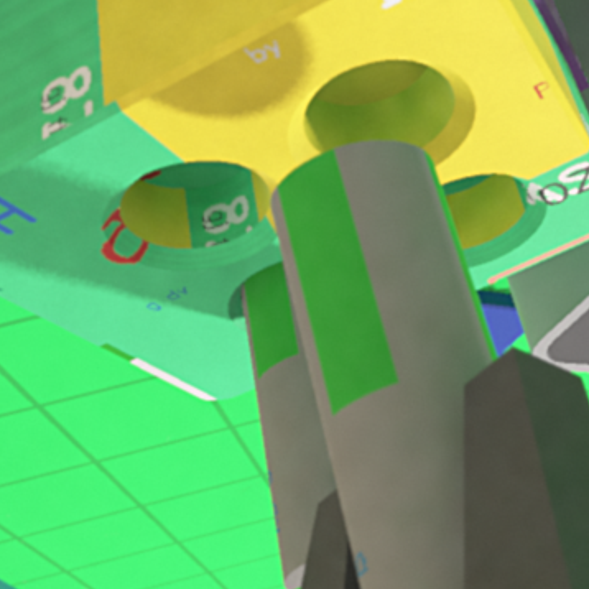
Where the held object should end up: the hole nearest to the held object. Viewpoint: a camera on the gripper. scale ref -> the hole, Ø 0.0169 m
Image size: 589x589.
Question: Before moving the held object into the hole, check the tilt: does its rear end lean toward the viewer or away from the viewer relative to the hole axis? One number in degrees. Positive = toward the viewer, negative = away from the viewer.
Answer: -7

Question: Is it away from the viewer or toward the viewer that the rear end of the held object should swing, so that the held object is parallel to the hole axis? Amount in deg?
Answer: 7° toward

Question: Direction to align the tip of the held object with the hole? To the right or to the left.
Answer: right

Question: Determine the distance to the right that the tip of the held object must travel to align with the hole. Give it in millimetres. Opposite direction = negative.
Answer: 4

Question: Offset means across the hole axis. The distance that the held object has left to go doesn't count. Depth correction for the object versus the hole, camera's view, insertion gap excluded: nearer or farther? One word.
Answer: farther

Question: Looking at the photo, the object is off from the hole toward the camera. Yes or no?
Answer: Yes
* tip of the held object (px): (354, 189)
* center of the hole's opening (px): (383, 127)
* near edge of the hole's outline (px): (371, 75)
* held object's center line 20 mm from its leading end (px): (406, 375)
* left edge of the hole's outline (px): (307, 146)
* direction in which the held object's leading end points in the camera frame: [-0.27, -0.86, 0.44]
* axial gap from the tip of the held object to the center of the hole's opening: 10 mm
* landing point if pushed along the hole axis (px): (336, 112)
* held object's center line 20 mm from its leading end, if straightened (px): (395, 366)
